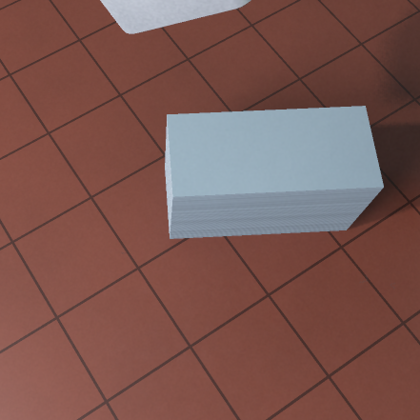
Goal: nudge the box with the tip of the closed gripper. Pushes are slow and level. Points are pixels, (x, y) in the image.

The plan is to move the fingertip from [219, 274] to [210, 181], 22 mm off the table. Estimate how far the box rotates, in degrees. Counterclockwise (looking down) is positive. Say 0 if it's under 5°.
-31
